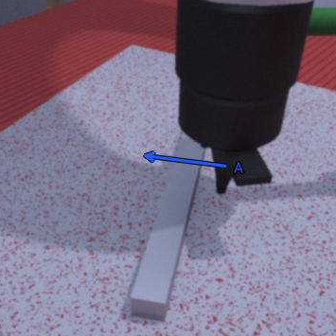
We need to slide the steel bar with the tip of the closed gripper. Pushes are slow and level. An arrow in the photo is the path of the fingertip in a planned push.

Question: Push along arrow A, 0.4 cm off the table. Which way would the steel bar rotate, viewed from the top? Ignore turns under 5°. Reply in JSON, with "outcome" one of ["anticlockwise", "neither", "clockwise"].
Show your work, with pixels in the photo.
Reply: The push goes from (225, 166) to (145, 155).
In the photo, it goes mostly left.
The center of mass is at (180, 193).
The push's line passes above the center of mass.
Pushing left, above the center of mass, turns it counterclockwise.
Answer: {"outcome": "anticlockwise"}
